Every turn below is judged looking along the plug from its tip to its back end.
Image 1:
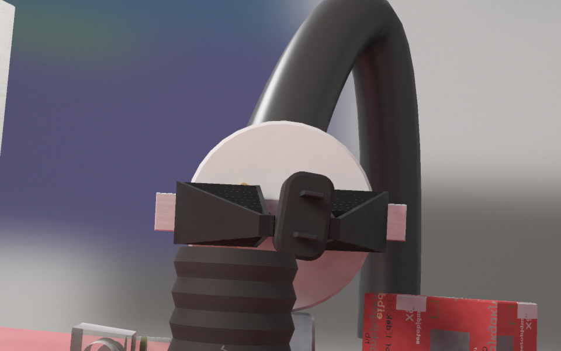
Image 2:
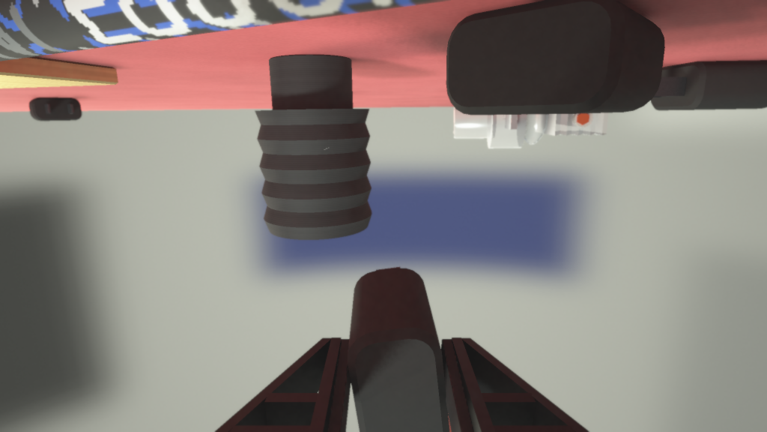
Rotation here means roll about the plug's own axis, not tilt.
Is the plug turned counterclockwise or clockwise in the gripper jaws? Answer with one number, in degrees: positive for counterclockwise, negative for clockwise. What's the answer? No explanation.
-7.2
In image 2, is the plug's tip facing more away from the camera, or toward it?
away
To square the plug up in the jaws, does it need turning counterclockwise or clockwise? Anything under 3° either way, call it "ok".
counterclockwise
